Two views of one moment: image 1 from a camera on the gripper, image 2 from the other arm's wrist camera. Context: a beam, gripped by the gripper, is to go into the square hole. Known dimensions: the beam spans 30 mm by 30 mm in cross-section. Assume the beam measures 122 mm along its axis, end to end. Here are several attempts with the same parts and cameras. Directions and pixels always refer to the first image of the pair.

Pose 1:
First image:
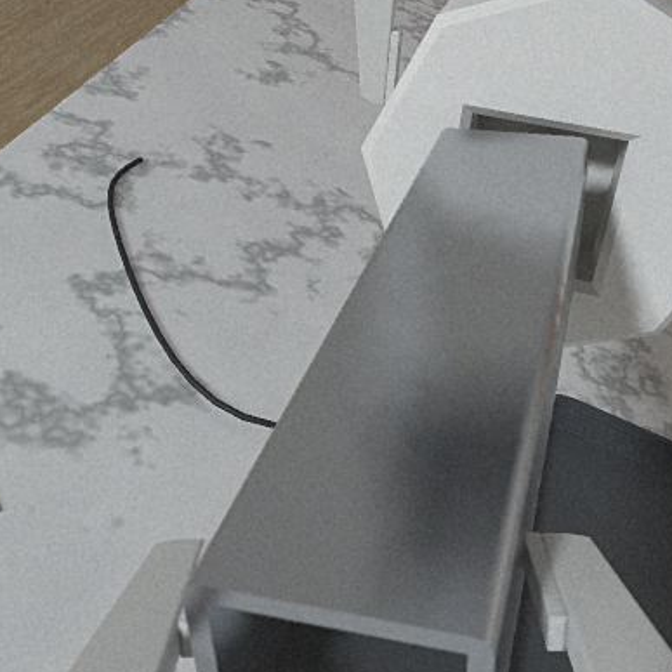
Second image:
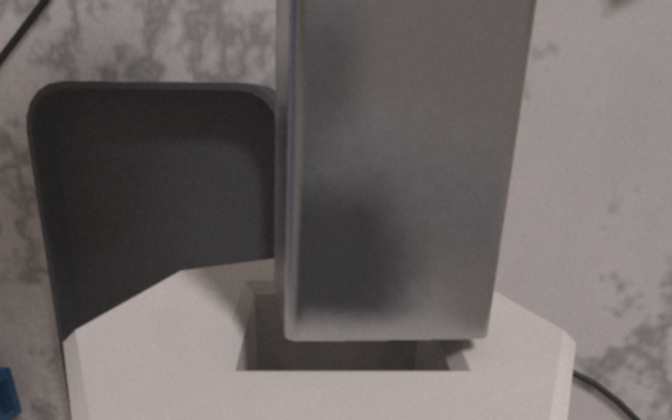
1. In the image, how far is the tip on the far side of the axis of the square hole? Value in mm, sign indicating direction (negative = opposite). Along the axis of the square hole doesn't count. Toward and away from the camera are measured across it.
-0.2

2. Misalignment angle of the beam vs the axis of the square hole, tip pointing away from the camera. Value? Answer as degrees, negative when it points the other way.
-5

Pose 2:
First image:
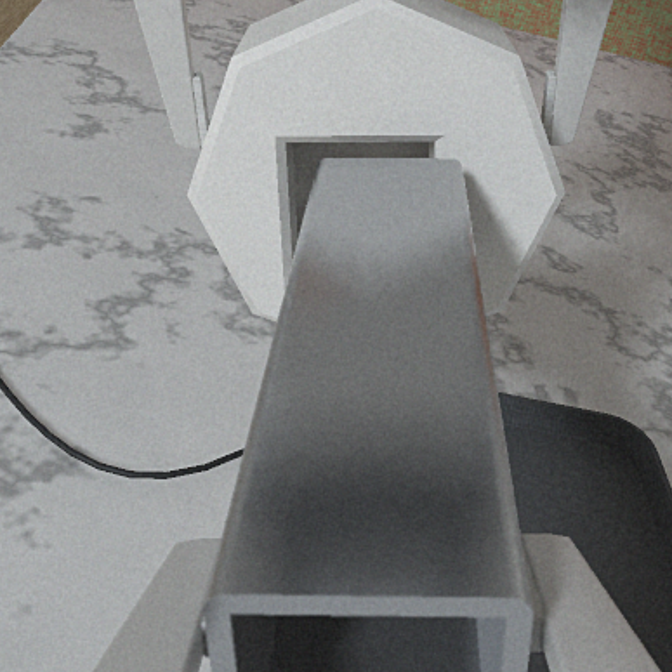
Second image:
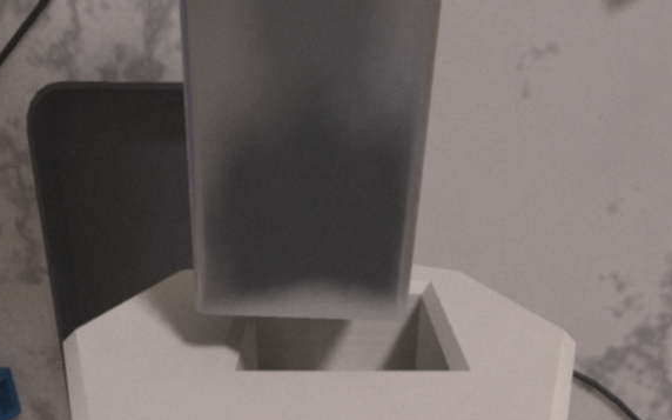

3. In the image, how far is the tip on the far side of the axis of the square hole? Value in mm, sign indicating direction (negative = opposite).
-0.2

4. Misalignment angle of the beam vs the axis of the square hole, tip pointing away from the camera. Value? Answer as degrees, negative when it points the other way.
0

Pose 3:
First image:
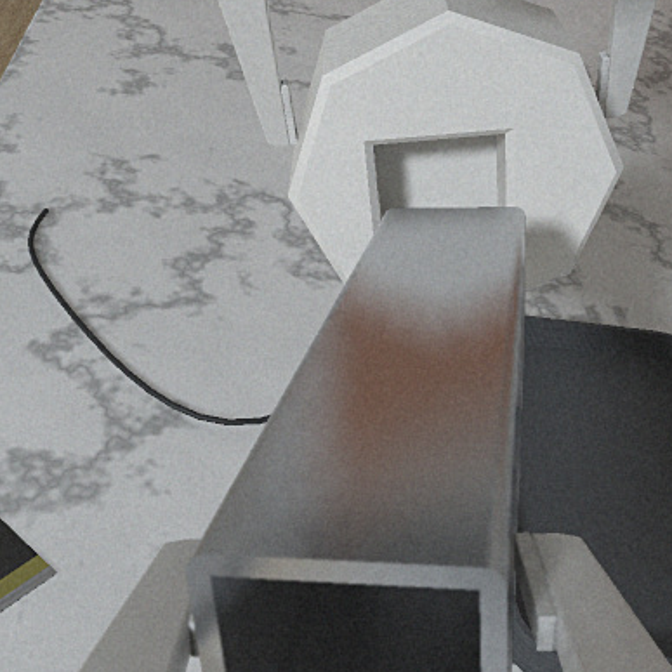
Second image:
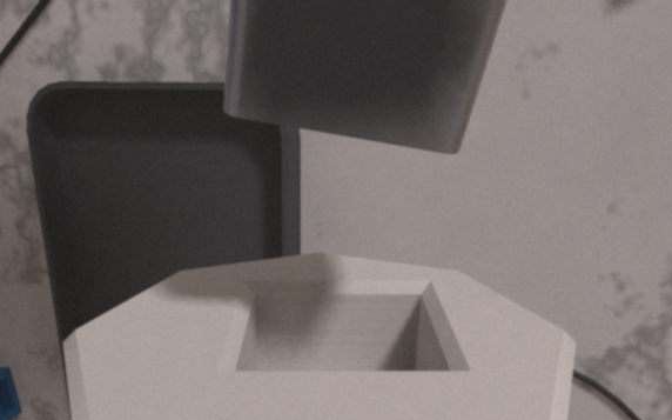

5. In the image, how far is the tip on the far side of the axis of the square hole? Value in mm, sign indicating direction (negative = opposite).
-0.1

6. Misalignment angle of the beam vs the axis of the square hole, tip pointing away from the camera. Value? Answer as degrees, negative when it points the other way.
14

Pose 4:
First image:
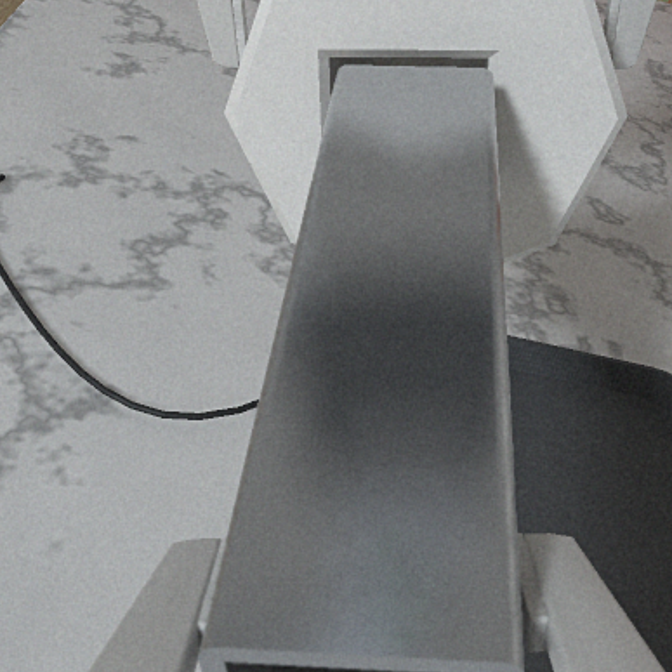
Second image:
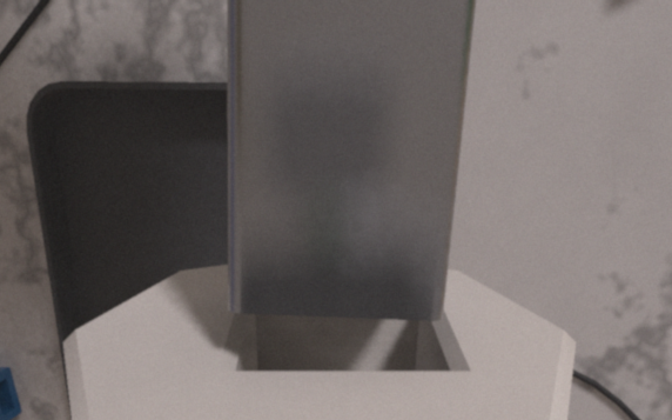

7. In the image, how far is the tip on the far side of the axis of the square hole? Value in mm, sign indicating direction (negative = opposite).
-2.0

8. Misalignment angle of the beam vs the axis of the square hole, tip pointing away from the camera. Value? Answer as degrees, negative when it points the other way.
-9

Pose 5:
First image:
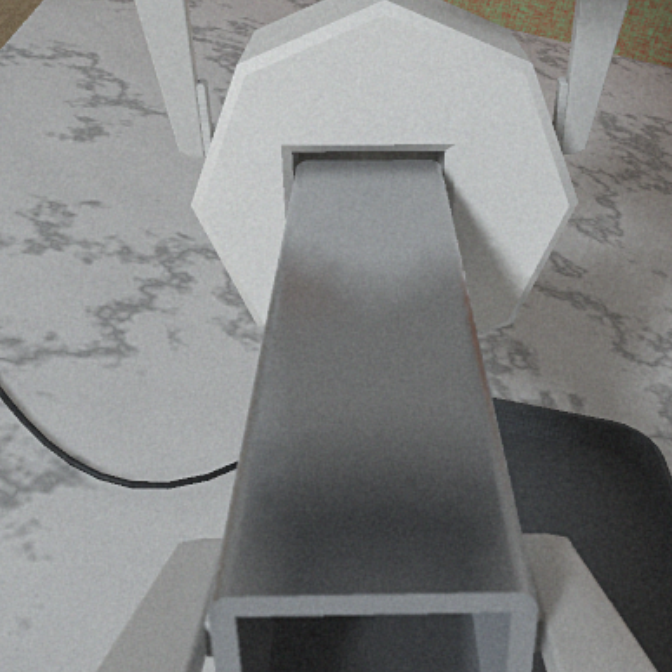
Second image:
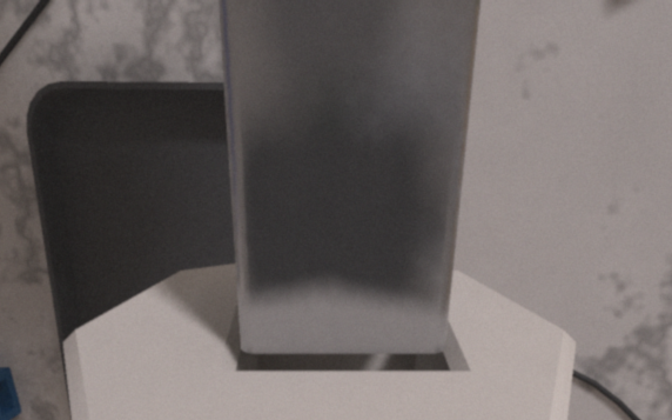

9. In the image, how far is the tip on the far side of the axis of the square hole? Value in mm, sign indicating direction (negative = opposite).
0.0

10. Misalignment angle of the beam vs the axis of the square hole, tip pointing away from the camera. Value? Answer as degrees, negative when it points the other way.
0

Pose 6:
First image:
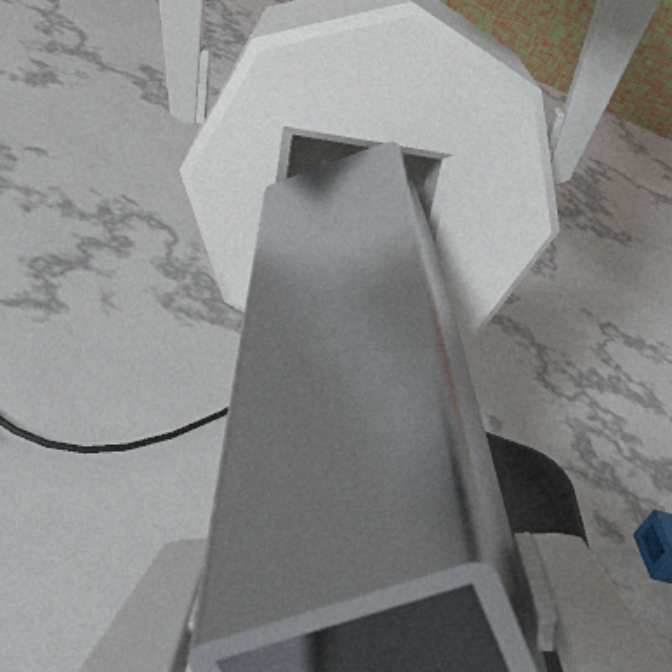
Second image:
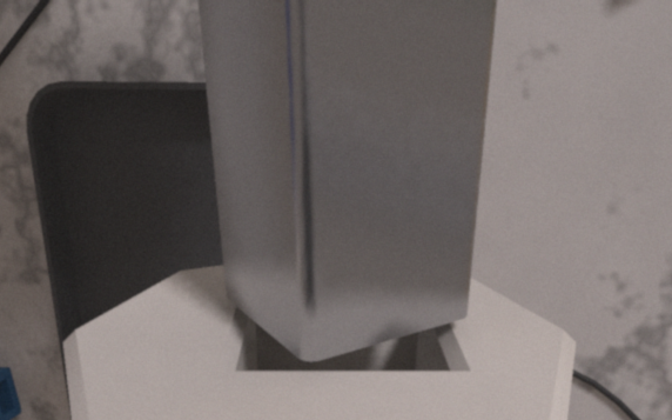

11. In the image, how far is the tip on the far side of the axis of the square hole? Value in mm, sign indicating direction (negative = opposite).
0.5

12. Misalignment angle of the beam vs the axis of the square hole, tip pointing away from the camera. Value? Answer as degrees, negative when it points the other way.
0
